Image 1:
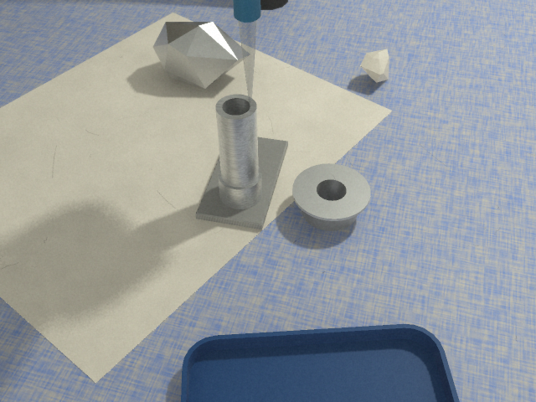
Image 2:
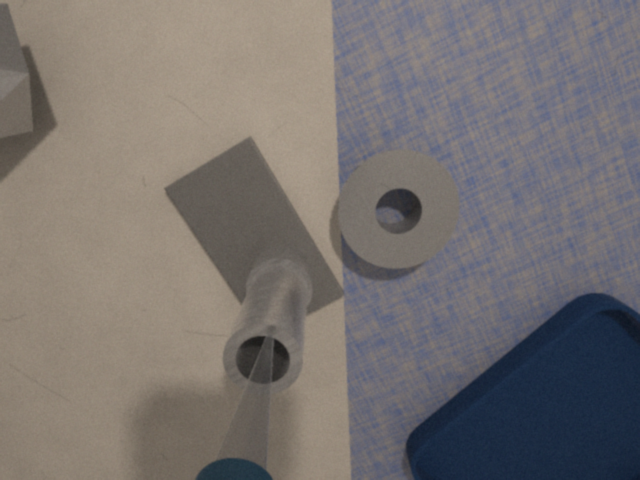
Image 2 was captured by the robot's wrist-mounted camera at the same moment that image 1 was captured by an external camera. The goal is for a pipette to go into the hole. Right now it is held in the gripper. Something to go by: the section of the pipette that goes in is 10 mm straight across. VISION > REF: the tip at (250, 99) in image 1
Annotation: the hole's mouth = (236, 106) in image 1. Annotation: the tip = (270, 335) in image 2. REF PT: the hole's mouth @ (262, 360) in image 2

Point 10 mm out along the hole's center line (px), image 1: (235, 92)
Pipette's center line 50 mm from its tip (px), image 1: (247, 21)
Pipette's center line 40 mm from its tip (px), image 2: (247, 434)
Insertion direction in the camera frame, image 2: [0.00, -0.28, 0.96]
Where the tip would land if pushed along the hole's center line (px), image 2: (270, 332)
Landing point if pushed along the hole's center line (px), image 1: (250, 101)
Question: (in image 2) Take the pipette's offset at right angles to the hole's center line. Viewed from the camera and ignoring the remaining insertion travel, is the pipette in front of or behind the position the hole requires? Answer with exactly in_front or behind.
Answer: in_front
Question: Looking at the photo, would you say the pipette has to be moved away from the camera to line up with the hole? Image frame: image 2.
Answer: Yes
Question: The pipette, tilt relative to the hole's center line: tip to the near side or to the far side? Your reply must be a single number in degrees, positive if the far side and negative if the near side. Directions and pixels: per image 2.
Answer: 0.0
